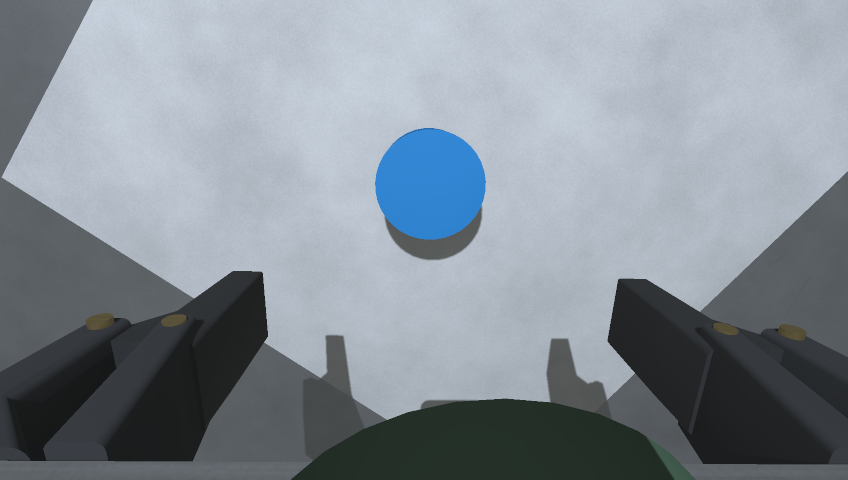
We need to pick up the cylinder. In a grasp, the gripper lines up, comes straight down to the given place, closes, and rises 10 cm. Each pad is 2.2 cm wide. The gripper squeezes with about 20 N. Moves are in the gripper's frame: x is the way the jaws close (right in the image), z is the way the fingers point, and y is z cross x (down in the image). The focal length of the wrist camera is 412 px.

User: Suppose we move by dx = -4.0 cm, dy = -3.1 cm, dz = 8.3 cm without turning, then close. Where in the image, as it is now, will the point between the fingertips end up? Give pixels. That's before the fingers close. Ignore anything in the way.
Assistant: [348, 171]

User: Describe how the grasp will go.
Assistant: A finger hits the cylinder on the way in.
